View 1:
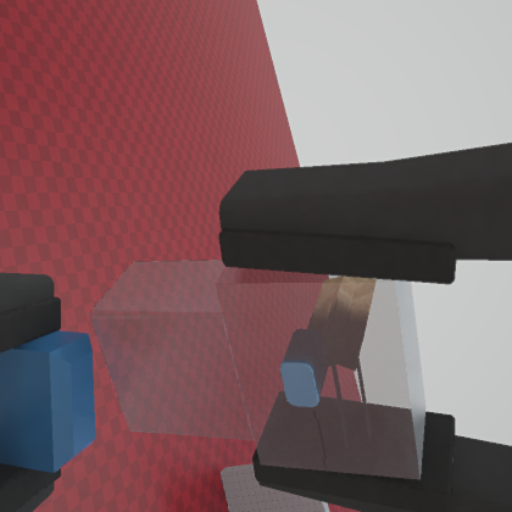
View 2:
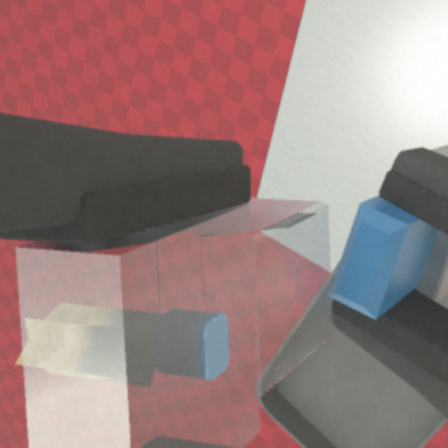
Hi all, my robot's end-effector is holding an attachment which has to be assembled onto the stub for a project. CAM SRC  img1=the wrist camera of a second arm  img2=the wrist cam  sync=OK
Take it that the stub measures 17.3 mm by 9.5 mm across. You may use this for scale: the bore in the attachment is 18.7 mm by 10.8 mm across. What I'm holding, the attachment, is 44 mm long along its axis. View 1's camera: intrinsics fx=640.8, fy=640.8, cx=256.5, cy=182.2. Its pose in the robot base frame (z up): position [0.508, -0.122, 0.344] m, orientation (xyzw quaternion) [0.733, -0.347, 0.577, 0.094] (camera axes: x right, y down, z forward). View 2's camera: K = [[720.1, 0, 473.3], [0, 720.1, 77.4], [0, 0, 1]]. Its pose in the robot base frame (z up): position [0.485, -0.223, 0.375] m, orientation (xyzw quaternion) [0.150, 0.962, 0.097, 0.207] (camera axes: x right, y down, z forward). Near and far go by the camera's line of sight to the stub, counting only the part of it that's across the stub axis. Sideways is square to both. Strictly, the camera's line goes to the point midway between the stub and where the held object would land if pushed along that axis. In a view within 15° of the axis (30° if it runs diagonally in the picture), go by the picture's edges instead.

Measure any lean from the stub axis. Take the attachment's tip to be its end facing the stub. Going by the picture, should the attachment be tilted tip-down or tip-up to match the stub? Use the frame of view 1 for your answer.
tip-up
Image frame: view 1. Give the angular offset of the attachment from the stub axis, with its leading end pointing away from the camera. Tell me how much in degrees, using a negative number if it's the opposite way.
+2
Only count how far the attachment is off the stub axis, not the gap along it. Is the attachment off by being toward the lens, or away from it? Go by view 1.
Away from the lens, 8 mm.
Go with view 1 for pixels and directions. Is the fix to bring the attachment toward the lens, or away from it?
Toward the lens, 8 mm.
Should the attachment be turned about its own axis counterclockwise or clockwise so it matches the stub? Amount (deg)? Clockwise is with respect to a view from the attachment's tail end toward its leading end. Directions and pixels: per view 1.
Clockwise, 21°
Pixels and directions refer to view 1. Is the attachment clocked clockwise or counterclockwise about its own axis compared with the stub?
Counterclockwise
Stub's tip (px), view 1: [83, 401]
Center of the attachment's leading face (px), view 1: [131, 344]
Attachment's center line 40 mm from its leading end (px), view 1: [380, 351]
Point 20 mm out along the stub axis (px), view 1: [209, 419]
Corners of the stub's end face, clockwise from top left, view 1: [70, 363], [92, 351], [95, 437], [74, 454]
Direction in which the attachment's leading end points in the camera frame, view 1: [-0.94, 0.06, 0.33]
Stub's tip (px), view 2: [362, 264]
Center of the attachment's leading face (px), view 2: [291, 266]
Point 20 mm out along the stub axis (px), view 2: [302, 300]
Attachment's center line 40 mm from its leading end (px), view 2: [106, 376]
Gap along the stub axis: 0.2 cm
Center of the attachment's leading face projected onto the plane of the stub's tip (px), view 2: [295, 264]
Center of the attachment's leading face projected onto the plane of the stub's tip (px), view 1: [123, 343]
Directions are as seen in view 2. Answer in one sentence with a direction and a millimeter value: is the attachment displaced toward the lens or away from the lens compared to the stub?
It is displaced 11 mm away from the lens.
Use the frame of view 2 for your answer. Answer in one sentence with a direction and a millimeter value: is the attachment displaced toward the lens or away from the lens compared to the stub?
It is displaced 11 mm away from the lens.
